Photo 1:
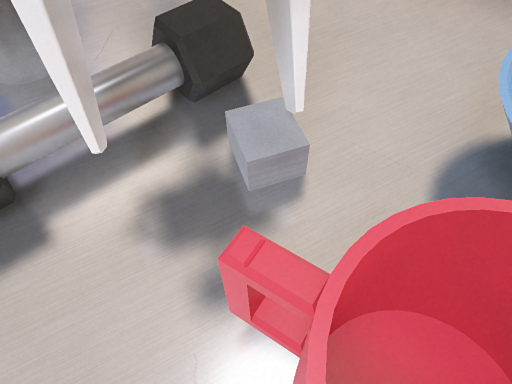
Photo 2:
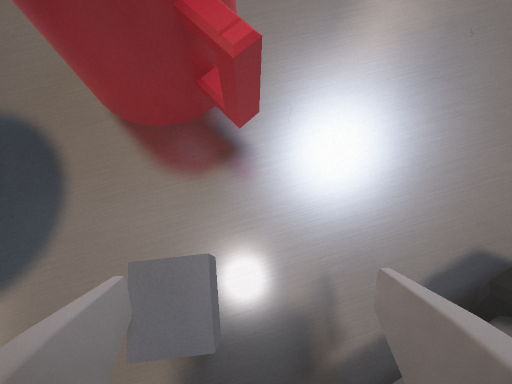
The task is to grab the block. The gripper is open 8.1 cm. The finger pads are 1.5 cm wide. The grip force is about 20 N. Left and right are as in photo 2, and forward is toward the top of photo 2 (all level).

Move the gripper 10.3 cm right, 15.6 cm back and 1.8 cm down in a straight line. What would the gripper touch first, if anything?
The dumbbell
